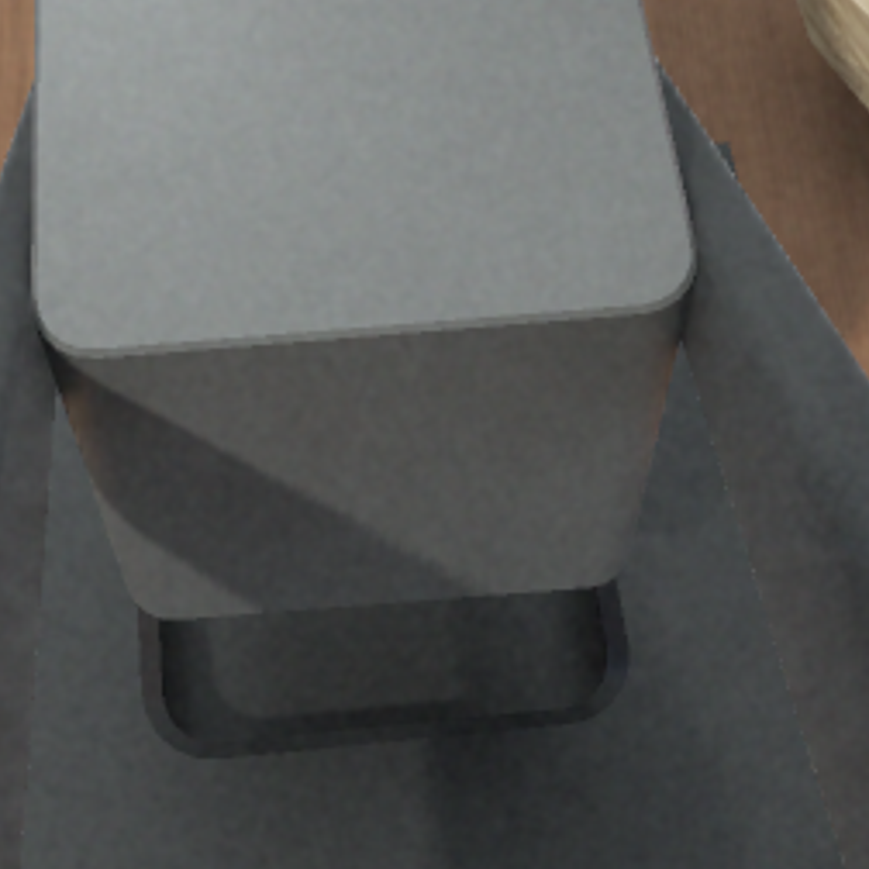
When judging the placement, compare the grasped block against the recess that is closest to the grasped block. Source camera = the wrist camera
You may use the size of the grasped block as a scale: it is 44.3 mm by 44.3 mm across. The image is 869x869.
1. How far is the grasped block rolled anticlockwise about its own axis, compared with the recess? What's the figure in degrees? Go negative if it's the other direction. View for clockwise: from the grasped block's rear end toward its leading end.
-1.4

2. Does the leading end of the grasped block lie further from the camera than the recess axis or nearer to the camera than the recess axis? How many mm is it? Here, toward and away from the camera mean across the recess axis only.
Nearer, 0.2 mm

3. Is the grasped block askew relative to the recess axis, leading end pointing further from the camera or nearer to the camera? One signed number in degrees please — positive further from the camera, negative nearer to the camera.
-2.2

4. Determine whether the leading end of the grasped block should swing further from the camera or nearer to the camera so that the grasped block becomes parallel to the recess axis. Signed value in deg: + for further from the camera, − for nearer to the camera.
2.2

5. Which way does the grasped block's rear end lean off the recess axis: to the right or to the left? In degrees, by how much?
Left, 0.4°
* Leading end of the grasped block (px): [358, 365]
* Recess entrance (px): [364, 495]
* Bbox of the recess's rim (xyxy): [140, 277, 618, 743]
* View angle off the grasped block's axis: 24.5°
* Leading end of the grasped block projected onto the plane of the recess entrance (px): [364, 497]
